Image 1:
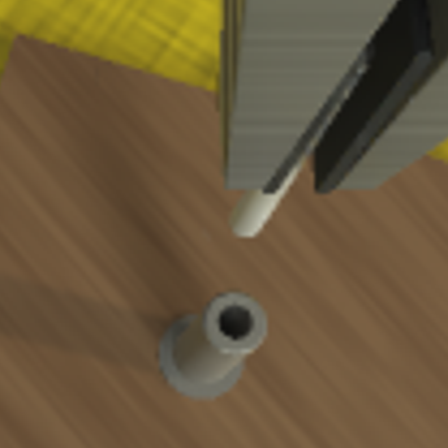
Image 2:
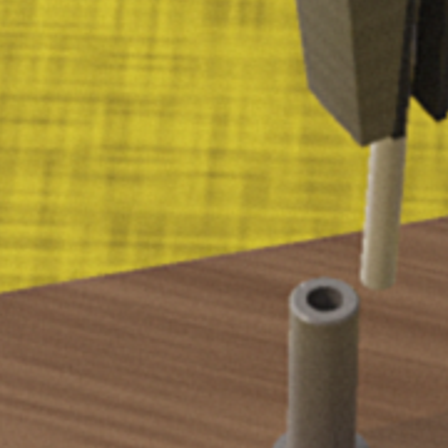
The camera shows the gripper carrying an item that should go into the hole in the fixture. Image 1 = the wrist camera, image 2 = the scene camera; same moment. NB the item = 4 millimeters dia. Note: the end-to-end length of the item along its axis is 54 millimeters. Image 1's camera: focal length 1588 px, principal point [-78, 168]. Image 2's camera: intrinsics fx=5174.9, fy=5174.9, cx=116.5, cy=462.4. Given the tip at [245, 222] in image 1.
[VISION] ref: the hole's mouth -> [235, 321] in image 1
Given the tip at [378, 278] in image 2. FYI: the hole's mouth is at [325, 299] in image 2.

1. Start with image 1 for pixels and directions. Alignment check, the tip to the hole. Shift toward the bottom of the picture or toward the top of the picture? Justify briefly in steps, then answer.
Tip at [245, 222], hole at [235, 321]
Gap along the axis ≈ 11.1 mm
Pushed straight in, it lands at [228, 243]
Its miss has a component of 78.9 px toward the top of the picture
Scale that way ≈ 7.55 px/mm
Offset = 78.9 / 7.55 = 10.5 mm
Final answer: Down
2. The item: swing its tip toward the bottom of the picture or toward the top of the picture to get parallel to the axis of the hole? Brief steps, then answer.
Tip at [245, 222]
10 mm back along its center line: [261, 196]
If it were straight, that would be at [261, 201]
The difference has a component of 4.3 px toward the top of the picture
At about 8.18 px/mm, that's 4.3 / 8.18 = 0.5 mm
Its rear end leans asin(0.5 / 10) = 3° that way, so its tip points toward the bottom of the picture
Final answer: Up
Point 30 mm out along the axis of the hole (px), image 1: [286, 271]
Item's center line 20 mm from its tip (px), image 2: [388, 151]
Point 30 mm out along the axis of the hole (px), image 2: [329, 104]
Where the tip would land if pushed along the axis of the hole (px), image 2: [376, 349]
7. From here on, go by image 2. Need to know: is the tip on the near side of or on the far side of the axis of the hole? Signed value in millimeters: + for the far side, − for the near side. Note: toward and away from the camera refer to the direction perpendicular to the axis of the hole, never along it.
-8.5
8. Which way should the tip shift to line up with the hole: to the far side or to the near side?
Far side
